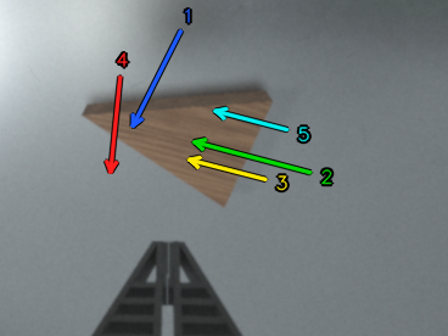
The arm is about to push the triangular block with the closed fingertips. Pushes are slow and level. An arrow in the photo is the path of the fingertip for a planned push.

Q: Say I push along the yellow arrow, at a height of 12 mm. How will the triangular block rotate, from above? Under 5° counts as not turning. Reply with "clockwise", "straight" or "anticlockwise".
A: clockwise
